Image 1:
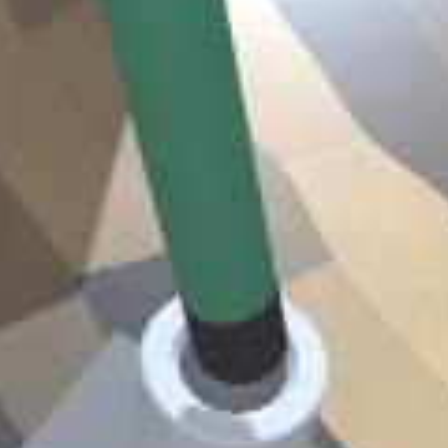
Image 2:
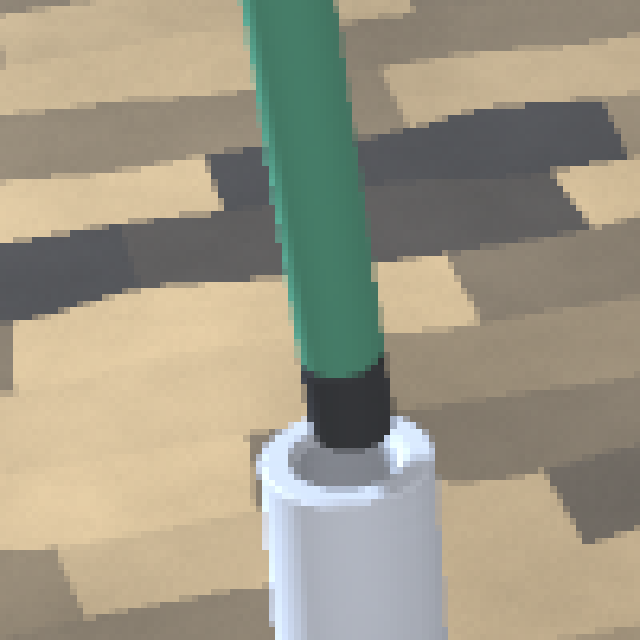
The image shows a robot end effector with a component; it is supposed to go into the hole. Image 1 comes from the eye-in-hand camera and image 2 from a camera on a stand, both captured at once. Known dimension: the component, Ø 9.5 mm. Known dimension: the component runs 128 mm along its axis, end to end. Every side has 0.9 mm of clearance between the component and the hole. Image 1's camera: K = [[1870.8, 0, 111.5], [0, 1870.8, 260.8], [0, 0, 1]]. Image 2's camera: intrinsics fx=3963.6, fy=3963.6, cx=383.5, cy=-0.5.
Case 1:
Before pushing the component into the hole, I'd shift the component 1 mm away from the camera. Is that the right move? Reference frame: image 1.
No. Tilt the component's upper end 13° right and 6° away from the camera, pivoting on its lower end. Then make that move, and guide it straight in.
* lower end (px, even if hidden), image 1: x=241, y=347
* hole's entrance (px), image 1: x=234, y=361
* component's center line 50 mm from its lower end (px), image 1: x=169, y=31
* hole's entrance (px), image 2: x=347, y=456
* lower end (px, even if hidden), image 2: x=353, y=426
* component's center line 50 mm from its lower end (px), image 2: x=302, y=92
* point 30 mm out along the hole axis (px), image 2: x=329, y=222
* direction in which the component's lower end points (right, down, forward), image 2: [0.10, 0.76, 0.65]
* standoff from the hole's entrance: 4 mm
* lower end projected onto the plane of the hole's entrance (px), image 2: x=355, y=456
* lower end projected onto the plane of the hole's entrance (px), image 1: x=237, y=368
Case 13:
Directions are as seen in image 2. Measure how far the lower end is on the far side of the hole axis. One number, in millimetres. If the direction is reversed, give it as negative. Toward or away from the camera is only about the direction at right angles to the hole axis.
0
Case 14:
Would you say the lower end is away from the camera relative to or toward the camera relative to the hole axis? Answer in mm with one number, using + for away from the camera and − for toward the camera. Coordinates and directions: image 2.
0
